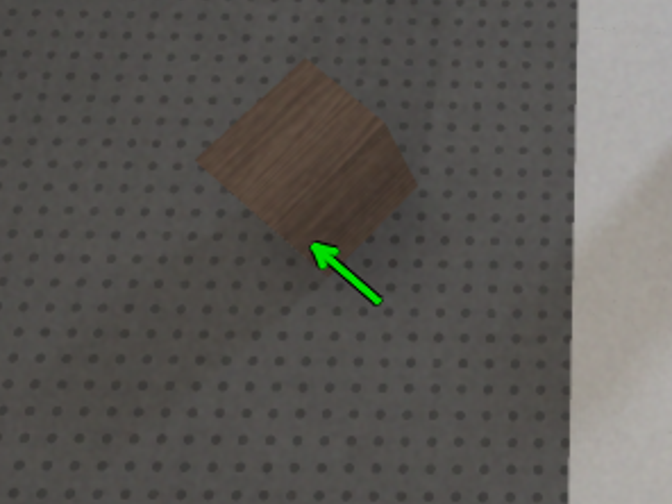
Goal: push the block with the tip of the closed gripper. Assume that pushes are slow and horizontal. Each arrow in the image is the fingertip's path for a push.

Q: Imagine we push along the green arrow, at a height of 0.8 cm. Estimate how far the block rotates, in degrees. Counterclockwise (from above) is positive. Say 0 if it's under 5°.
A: -17
